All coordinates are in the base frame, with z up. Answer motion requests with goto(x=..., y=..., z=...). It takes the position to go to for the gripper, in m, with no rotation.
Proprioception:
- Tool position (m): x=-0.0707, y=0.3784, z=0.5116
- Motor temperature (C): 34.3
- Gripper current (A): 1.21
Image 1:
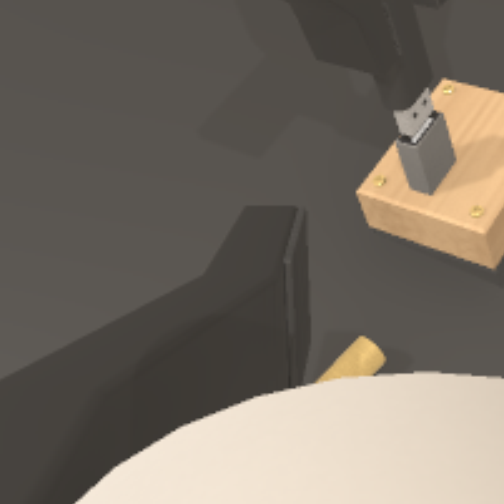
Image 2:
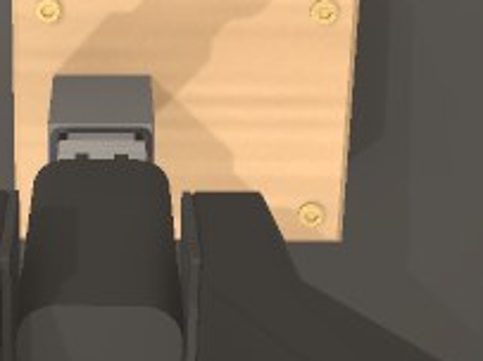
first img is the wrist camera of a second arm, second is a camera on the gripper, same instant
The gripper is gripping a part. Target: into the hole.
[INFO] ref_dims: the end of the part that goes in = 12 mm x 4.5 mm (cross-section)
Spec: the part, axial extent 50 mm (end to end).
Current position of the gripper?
x=-0.0707, y=0.3784, z=0.5116
